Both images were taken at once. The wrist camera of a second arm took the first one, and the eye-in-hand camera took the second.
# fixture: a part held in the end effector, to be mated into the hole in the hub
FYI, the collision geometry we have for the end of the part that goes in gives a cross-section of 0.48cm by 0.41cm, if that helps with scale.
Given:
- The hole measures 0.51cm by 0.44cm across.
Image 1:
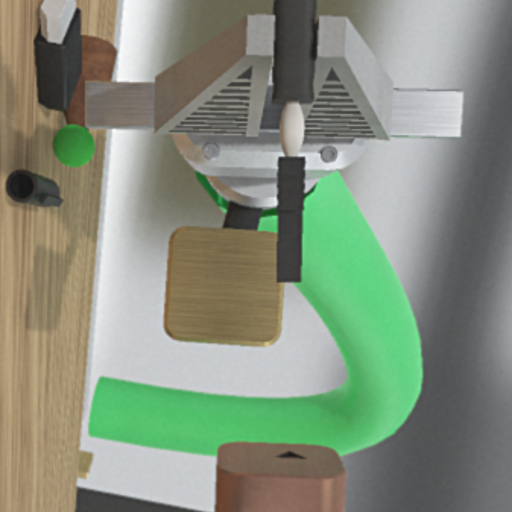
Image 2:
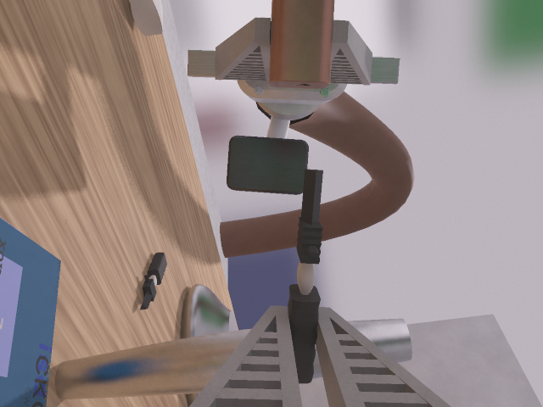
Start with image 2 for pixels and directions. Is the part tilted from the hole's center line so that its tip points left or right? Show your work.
Tip at [314, 170]
50 mm back along its center line: [299, 350]
If it were straight, that would be at [305, 356]
The difference has a component of 6.3 px left
At about 3.71 px/mm, that's 6.3 / 3.71 = 1.7 mm
Its rear end leans asin(1.7 / 50) = 2° that way, so its tip points right
=> right
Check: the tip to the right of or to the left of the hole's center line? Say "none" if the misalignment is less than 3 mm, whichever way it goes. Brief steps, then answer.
Tip at [314, 170], hole at [304, 84]
Gap along the axis ≈ 24.7 mm
Pushed straight in, it lands at [319, 69]
Its miss has a component of 14.5 px right
Scale that way ≈ 3.56 px/mm
Offset = 14.5 / 3.56 = 4.1 mm
=> right
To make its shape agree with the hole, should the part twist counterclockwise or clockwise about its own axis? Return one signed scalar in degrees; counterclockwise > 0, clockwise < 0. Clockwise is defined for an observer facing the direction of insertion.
2
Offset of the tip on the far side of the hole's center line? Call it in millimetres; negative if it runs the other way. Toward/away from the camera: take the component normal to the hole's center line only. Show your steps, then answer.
Image 2: tip at [314, 170], hole at [304, 84]
Image 1: tip at [288, 281], hole at [290, 455]
Let g be the gap along the axis, d the offset away from image 2's camera, and s the offset to the right in image 2
s ≈ 4.1 mm
In image 2 it looks 20.8 mm out along the axis: 0.99 g + 0.11 d = 20.8
In image 1 it looks 32.7 mm out along the axis: 0.97 g - 0.25 d + 0.04 s = 32.7
Solving: g = 24.8 mm, d = -34.0 mm
=> -34.0
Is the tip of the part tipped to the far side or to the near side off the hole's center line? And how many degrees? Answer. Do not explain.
near side, 4 deg
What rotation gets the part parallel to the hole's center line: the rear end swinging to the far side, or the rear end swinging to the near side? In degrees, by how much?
near side, 4 deg
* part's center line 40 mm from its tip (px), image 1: [293, 61]
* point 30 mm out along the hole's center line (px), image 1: [299, 258]
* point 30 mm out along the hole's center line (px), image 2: [300, 178]
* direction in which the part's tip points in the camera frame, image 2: [0.06, -0.98, -0.20]
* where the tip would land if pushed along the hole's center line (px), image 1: [282, 409]
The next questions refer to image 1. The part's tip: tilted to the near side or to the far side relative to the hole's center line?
far side
